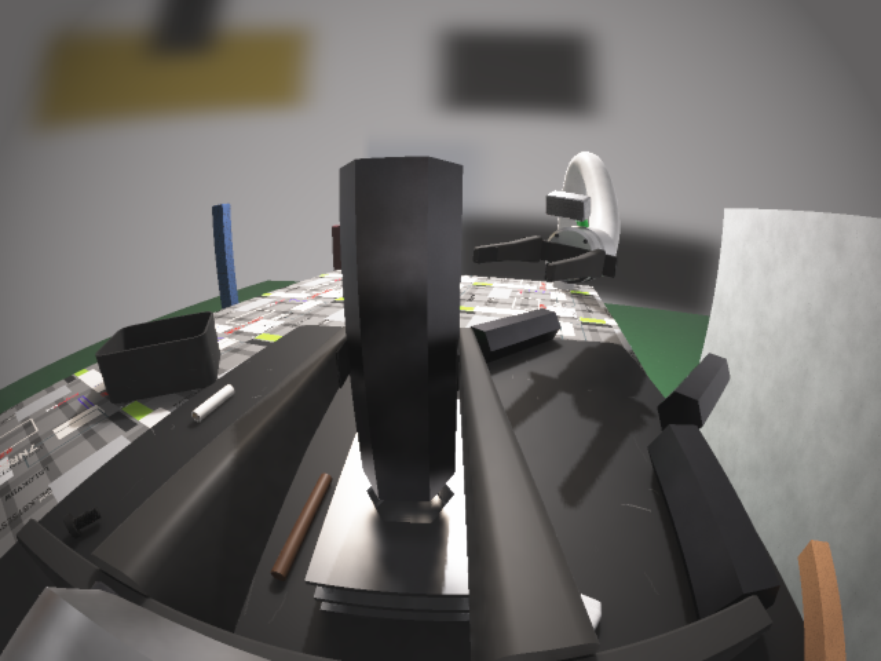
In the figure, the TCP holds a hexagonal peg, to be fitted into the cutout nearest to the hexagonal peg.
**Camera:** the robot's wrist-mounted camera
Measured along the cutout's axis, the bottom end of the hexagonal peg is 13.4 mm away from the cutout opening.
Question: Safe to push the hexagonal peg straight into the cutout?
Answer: Yes. It's lined up and straight, so guide it straight in.
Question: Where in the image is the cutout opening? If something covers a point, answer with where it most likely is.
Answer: (410, 493)
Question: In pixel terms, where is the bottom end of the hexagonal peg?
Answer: (408, 472)
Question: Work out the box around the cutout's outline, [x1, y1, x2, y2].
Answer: [367, 467, 452, 522]
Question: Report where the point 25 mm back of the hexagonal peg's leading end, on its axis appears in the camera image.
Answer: (405, 427)
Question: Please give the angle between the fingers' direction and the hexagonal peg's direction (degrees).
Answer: 90
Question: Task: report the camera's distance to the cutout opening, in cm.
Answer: 17.1 cm
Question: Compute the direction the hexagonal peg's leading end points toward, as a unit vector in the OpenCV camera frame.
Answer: [-0.01, 0.94, 0.33]
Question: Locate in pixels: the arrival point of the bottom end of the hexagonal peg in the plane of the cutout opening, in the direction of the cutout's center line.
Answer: (409, 493)
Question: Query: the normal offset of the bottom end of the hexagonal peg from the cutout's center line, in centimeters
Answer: 0.0
